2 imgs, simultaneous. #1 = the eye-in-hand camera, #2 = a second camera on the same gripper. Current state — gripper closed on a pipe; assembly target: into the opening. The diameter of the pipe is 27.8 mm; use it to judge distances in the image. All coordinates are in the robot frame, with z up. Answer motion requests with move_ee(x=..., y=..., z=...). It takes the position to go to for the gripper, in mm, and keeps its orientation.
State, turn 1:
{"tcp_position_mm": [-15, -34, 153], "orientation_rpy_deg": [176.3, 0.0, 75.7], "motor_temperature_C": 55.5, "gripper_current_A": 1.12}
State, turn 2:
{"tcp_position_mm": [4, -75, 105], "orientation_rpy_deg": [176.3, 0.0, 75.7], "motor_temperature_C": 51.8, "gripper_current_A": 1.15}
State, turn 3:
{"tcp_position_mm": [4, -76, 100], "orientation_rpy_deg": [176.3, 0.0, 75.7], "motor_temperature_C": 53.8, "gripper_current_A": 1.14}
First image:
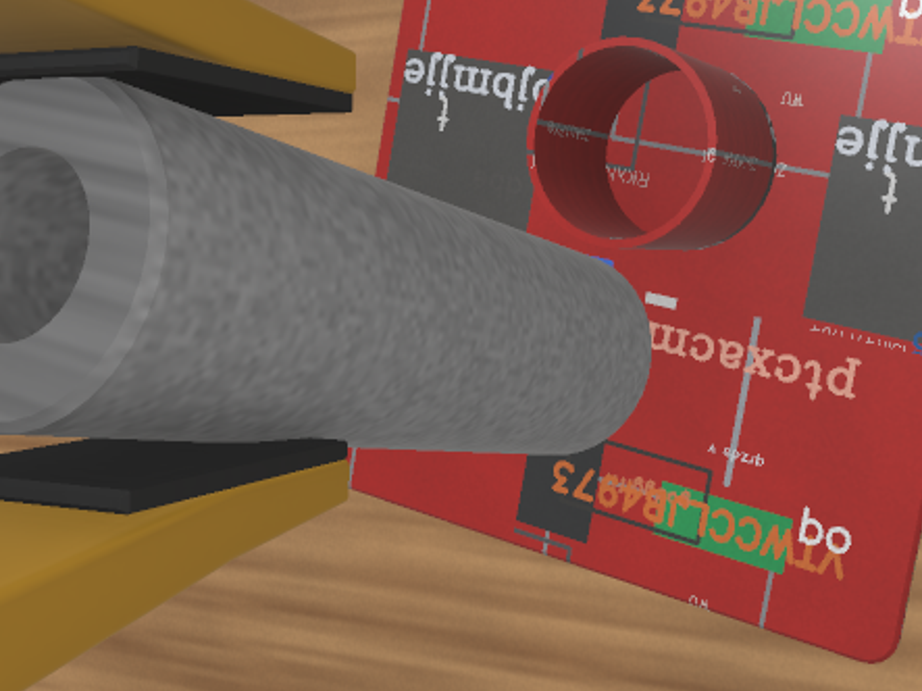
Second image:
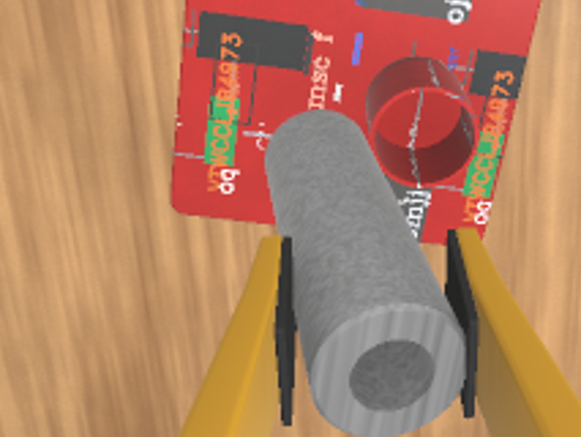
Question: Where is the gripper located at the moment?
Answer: [4, -76, 100]
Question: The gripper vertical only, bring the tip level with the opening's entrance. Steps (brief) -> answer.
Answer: Now at [4, -76, 100]
Move by [0, 0, -14]
x: 4 + 0 = 4
y: -76 + 0 = -76
z: 100 - 14 = 86
=> move_ee(x=4, y=-76, z=86)
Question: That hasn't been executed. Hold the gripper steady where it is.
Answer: move_ee(x=4, y=-76, z=100)
